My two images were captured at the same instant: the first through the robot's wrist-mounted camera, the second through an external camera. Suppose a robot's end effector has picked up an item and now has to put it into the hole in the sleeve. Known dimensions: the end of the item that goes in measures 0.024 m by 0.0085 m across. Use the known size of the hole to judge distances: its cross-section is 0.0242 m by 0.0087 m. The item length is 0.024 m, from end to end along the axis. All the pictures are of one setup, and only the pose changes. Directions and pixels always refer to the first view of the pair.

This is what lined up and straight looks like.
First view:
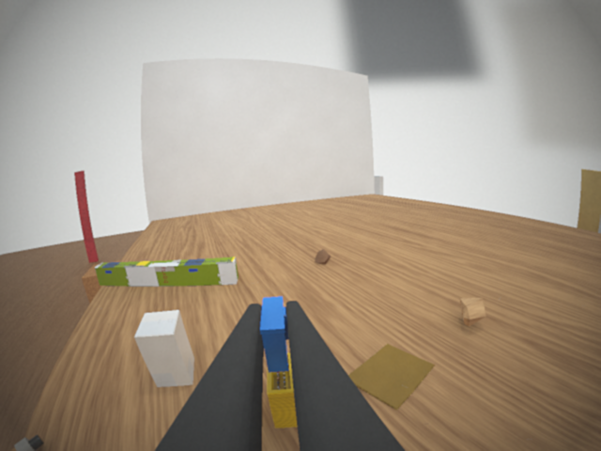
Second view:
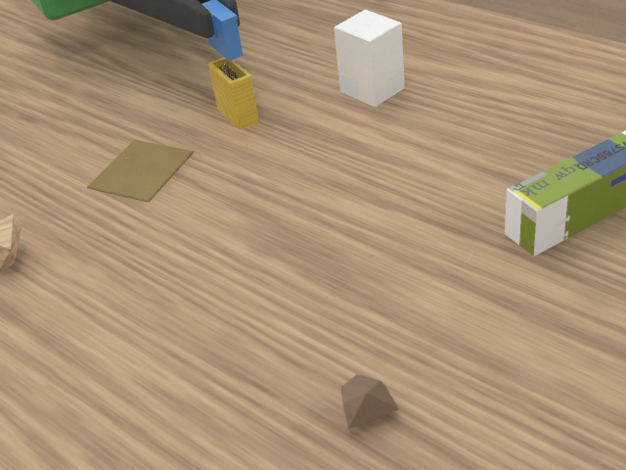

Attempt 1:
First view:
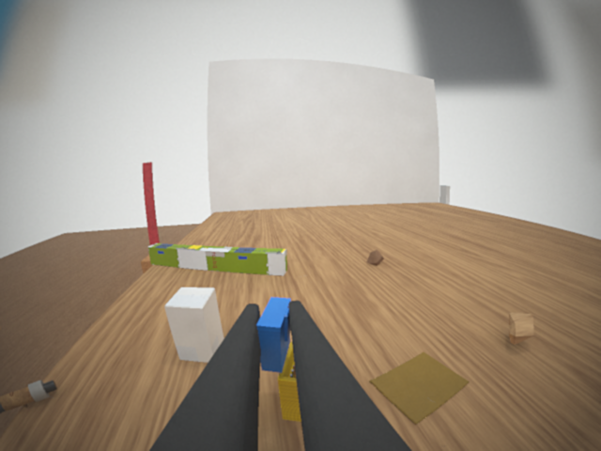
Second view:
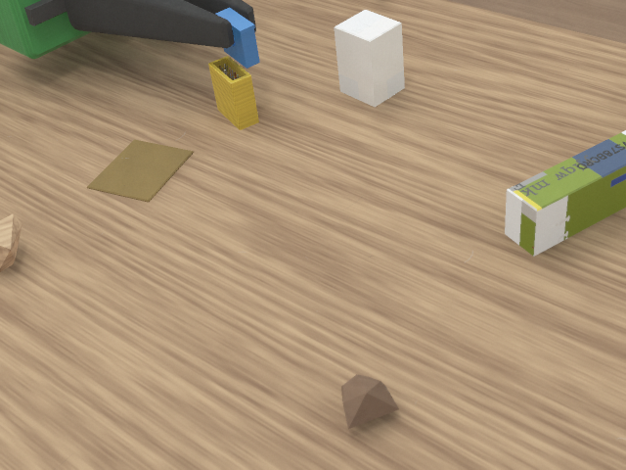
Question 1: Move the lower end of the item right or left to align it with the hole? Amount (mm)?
Right, 9 mm
